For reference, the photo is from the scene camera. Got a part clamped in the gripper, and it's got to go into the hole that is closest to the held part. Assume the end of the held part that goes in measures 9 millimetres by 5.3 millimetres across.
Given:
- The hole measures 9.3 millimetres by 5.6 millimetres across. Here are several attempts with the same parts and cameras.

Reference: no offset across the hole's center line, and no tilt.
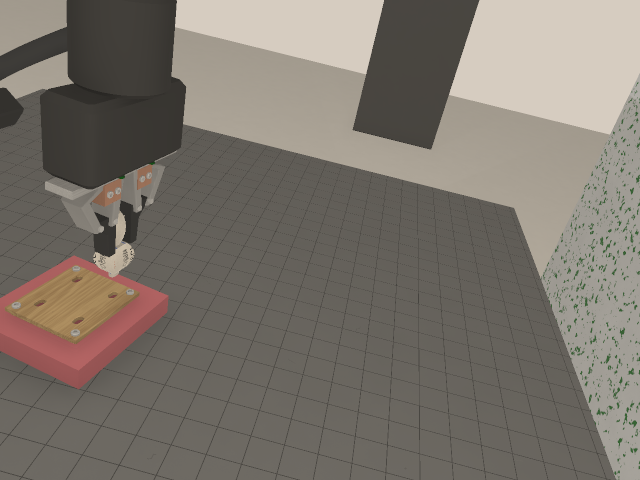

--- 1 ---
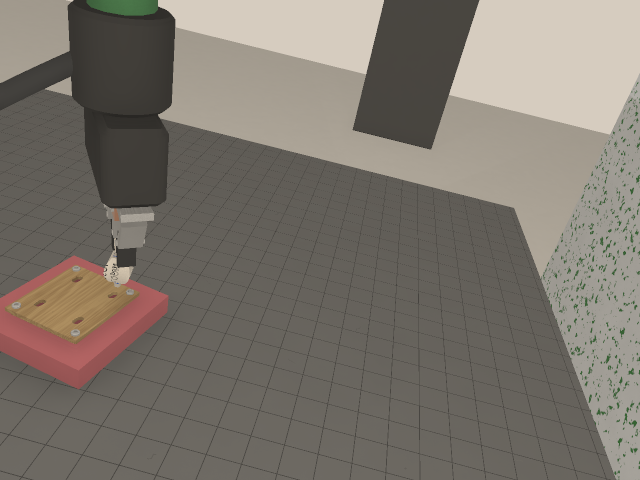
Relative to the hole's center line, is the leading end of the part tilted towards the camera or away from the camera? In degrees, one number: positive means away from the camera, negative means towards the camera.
-1
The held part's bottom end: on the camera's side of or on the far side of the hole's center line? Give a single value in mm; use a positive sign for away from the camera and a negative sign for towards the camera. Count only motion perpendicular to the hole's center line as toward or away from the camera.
4.3
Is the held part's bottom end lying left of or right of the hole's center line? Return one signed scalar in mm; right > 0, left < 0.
3.2
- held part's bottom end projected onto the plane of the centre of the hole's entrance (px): (117, 291)
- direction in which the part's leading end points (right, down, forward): [-0.28, 0.85, 0.45]

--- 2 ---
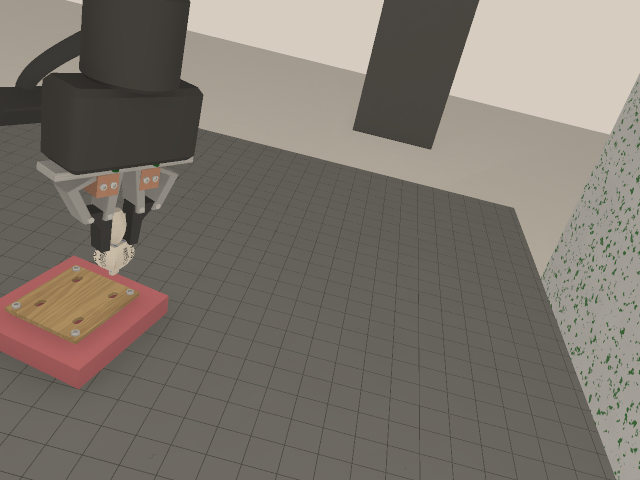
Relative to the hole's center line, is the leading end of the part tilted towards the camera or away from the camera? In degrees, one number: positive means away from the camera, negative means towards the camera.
0
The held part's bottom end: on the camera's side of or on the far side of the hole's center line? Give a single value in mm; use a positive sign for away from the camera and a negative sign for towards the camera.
0.1
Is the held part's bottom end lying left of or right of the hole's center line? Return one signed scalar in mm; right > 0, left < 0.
0.0
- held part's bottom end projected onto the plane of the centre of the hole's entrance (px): (113, 294)
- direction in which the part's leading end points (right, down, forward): [-0.21, 0.85, 0.48]

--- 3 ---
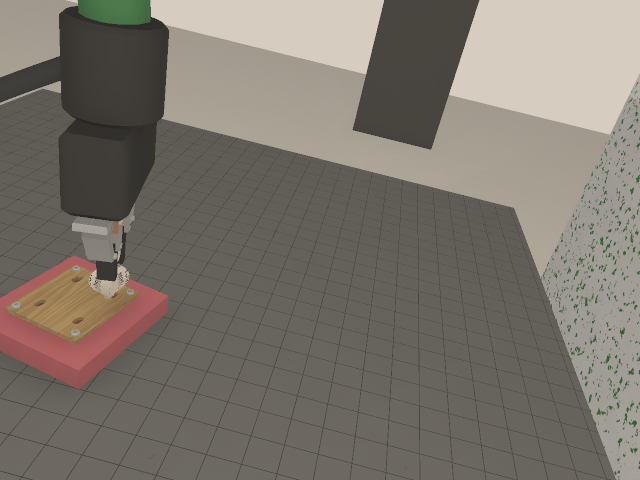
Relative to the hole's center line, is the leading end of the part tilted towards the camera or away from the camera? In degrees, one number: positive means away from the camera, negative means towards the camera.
3
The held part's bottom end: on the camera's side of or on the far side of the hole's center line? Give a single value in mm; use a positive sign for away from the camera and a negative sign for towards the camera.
-4.2
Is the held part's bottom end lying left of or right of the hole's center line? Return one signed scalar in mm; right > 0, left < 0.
-3.1
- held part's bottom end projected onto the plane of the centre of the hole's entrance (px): (109, 298)
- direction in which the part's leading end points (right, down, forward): [-0.21, 0.83, 0.52]

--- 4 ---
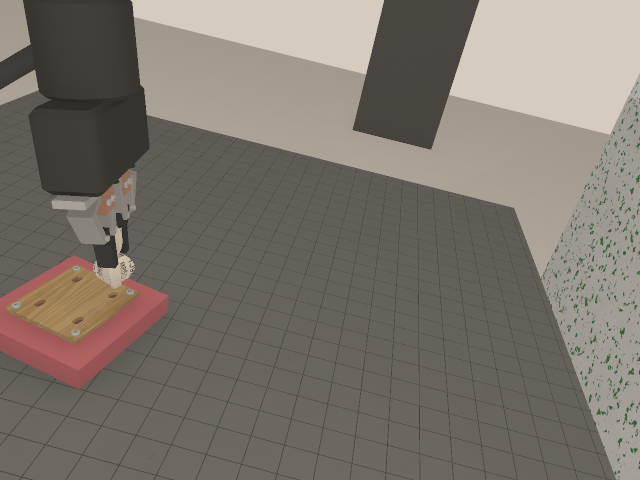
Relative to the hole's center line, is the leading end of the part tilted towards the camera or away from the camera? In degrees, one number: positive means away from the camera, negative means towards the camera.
0
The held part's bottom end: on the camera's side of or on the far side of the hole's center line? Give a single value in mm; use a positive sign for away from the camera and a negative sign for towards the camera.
-1.6
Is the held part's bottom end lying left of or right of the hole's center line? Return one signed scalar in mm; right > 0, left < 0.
2.1
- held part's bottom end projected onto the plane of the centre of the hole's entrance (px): (115, 296)
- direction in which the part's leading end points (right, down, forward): [-0.10, 0.84, 0.53]
